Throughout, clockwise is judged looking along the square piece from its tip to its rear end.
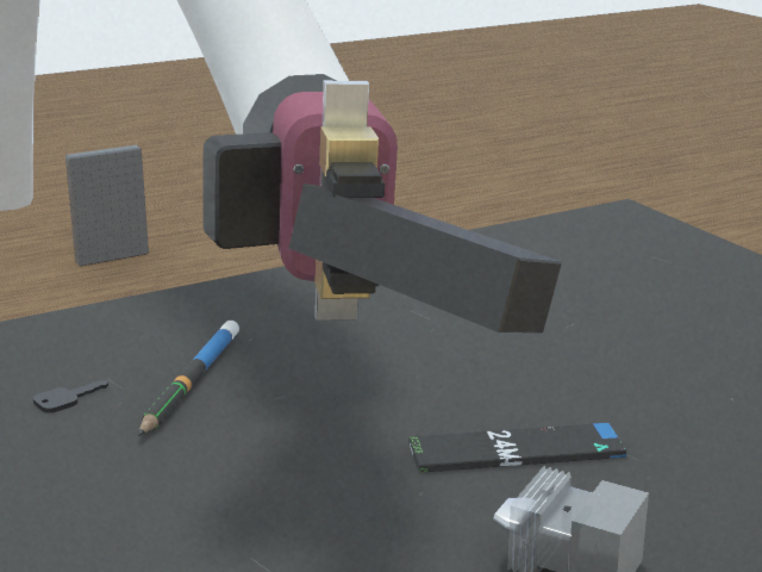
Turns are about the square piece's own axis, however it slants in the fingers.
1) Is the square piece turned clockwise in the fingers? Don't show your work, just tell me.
Yes
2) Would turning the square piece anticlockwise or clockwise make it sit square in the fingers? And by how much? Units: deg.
Anticlockwise, 15.3 degrees
